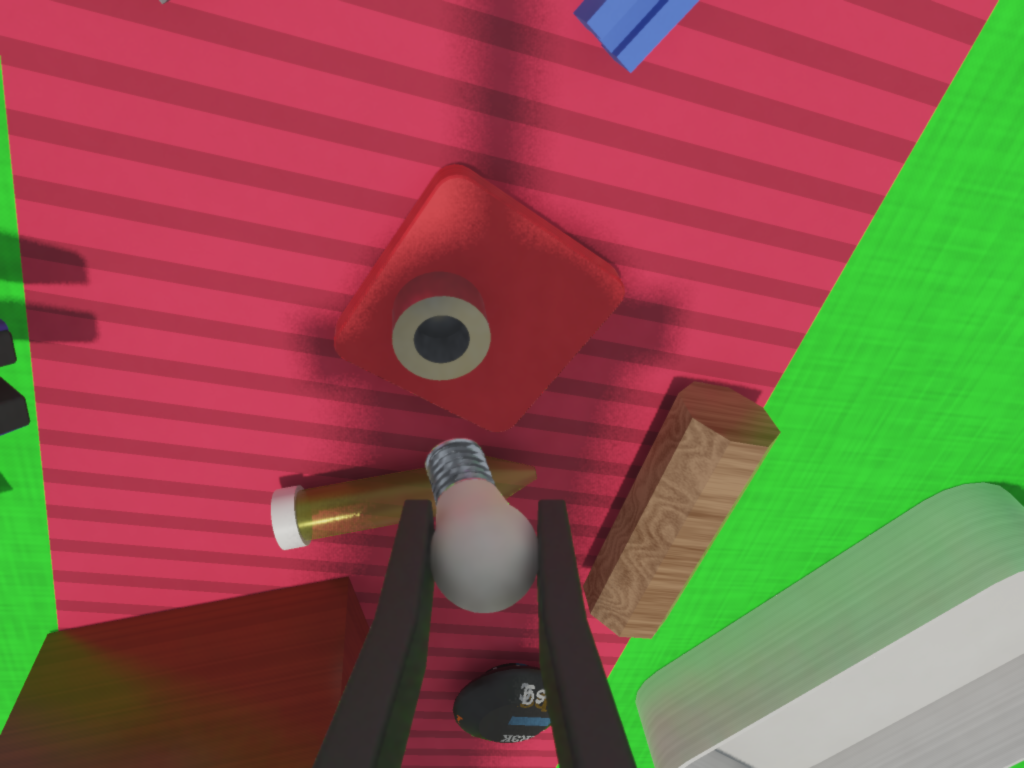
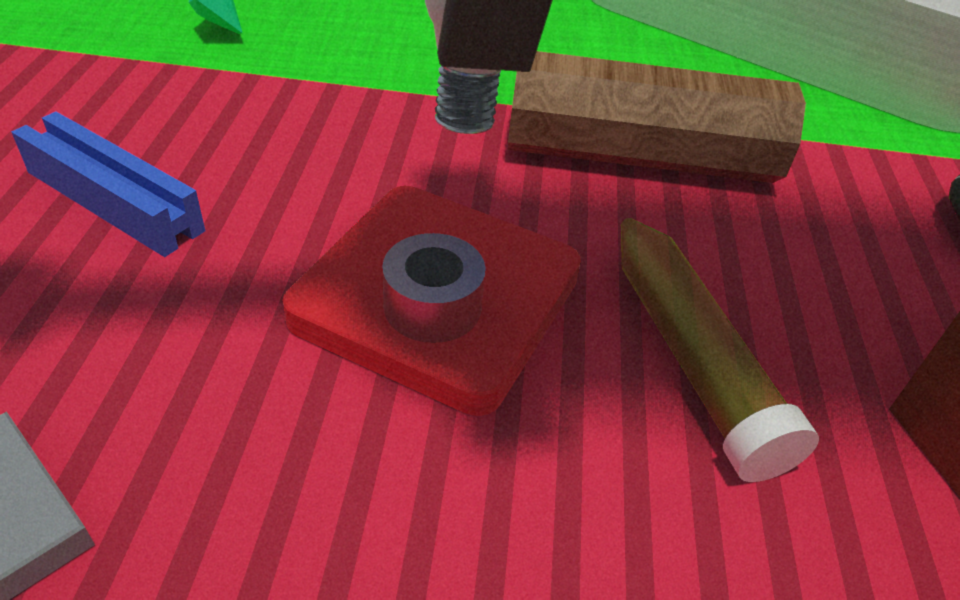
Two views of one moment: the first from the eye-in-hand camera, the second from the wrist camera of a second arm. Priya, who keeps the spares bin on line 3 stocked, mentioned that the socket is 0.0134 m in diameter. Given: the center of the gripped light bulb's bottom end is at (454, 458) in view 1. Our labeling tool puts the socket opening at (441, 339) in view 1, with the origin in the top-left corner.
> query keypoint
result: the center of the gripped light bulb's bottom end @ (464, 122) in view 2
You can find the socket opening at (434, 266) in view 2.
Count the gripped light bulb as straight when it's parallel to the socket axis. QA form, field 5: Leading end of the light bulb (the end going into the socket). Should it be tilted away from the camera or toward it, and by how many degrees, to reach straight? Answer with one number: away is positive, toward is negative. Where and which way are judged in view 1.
4.6°

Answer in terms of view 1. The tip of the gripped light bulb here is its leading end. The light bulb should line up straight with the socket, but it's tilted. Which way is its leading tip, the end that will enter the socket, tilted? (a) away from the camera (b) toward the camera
b

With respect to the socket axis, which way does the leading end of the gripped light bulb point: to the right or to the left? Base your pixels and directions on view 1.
left

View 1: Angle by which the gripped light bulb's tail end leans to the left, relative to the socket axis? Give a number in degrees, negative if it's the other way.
-8.4

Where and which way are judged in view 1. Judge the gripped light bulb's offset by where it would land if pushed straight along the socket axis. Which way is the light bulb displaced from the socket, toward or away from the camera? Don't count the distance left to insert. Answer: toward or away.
away

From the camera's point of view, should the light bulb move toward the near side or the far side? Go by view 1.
Toward the near side.

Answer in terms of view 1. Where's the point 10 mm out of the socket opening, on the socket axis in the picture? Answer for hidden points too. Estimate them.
(444, 362)

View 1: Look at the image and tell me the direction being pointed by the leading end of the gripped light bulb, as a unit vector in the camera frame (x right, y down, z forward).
[-0.28, -0.61, 0.74]

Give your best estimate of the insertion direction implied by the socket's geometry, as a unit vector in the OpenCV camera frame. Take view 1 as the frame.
[-0.13, -0.57, 0.81]

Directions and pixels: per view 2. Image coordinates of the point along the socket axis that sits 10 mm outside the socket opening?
(435, 233)

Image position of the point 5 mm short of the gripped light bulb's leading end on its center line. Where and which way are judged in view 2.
(466, 97)

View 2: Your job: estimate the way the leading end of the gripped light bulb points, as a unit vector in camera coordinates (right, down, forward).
[-0.12, 0.80, 0.58]

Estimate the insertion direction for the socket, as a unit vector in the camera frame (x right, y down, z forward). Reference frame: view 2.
[-0.07, 0.70, 0.71]

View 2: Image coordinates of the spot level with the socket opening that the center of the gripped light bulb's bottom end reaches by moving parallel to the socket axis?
(454, 264)

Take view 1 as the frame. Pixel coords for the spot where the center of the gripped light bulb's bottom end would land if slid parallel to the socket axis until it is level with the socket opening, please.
(443, 356)
